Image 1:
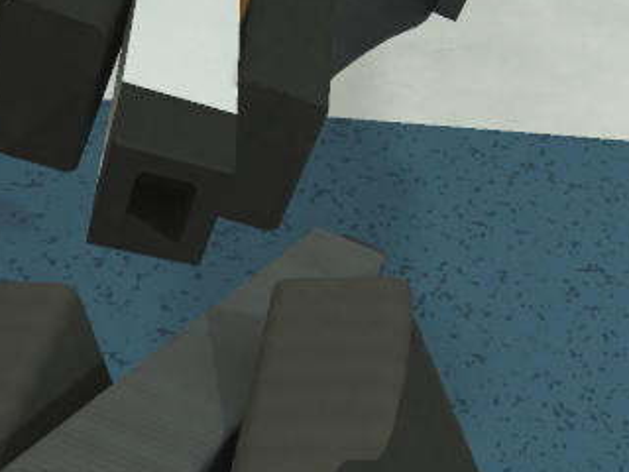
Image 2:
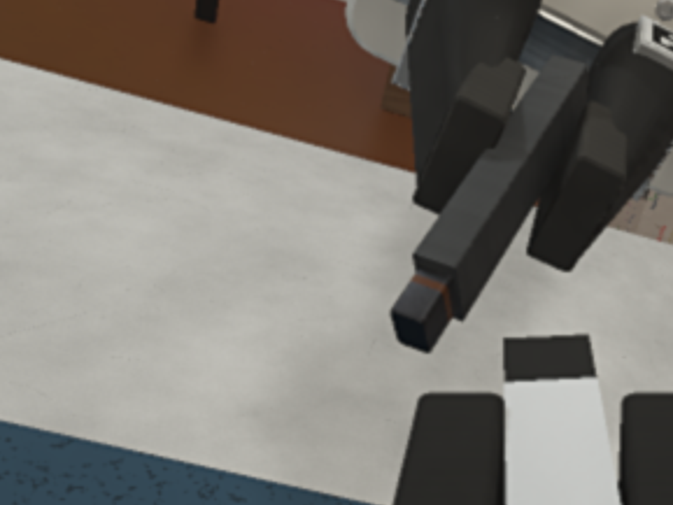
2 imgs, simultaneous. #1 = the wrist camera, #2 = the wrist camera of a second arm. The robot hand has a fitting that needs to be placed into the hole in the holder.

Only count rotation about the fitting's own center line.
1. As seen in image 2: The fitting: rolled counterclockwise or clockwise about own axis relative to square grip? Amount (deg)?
counterclockwise, 23°
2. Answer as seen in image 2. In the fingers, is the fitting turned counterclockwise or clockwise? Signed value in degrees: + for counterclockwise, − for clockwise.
23
